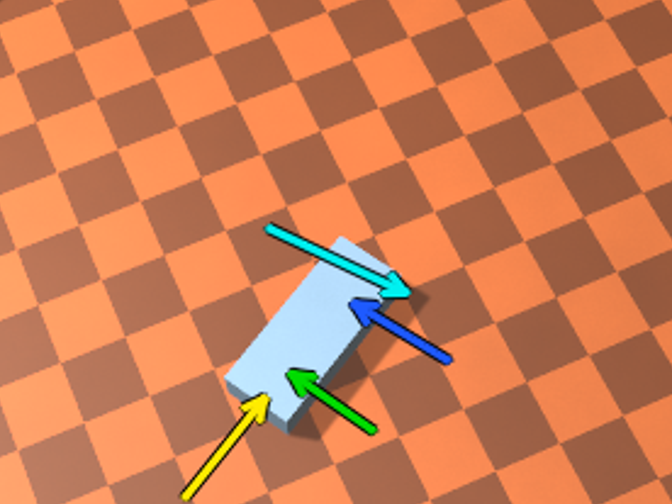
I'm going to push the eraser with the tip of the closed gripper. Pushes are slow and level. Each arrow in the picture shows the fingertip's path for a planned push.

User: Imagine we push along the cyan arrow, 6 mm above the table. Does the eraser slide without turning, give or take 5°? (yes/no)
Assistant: no
